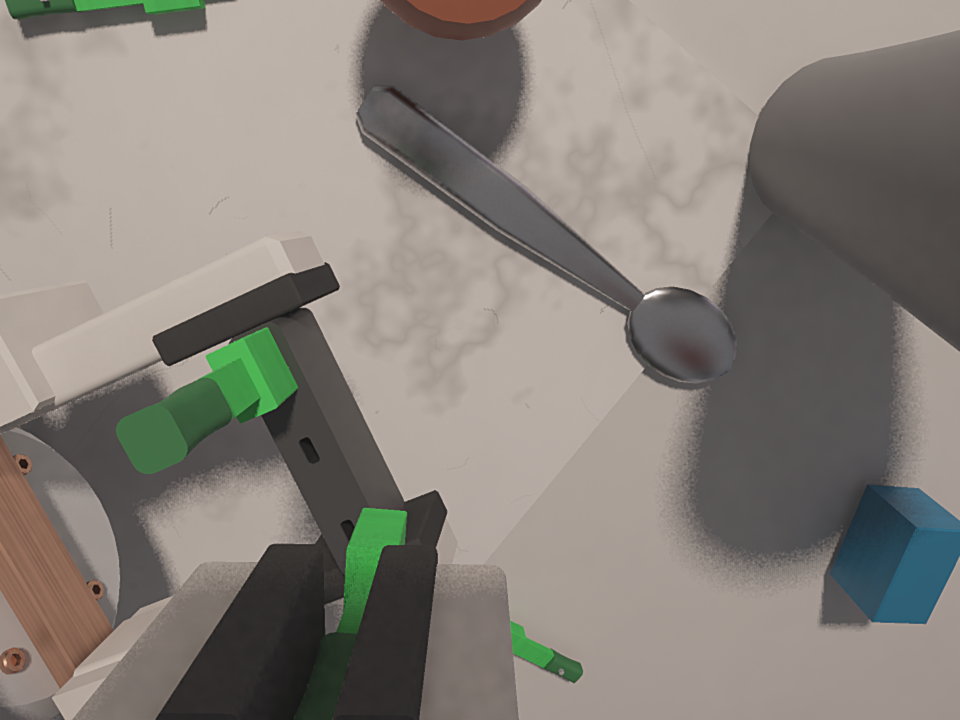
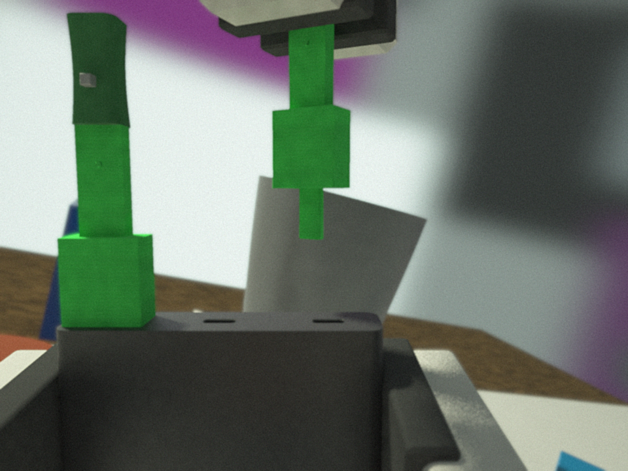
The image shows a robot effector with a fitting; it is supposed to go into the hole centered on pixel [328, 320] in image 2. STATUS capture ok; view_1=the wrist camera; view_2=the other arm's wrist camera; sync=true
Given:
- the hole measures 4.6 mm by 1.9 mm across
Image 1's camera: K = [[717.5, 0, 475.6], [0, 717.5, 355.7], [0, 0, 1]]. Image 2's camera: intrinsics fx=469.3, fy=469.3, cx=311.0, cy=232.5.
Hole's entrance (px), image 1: (350, 532)
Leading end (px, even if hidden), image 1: (388, 523)
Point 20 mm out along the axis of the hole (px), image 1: (327, 589)
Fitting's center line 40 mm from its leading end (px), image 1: (343, 680)
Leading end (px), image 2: (311, 238)
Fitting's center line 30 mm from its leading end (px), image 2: (311, 54)
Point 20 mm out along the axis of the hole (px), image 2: (329, 186)
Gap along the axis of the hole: 11.2 mm
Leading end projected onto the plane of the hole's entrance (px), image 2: (311, 304)
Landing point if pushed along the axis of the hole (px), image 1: (396, 497)
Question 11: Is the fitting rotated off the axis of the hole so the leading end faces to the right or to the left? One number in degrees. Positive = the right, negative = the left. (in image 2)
0
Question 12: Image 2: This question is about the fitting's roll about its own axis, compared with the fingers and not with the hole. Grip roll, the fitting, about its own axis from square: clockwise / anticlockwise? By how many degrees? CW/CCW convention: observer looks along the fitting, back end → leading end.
Clockwise, 4 degrees
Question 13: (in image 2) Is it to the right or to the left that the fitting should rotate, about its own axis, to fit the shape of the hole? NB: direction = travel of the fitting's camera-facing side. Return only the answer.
Right
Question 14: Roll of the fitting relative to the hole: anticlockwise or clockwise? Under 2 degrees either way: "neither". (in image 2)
Clockwise
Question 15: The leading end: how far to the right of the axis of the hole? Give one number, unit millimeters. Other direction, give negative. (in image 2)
-2.8
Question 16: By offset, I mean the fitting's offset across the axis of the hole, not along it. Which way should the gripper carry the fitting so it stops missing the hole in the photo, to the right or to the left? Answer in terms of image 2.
It should carry it to the right.
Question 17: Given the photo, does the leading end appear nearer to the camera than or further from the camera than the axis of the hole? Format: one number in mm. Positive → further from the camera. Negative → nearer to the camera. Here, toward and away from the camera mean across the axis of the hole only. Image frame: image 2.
+10.0
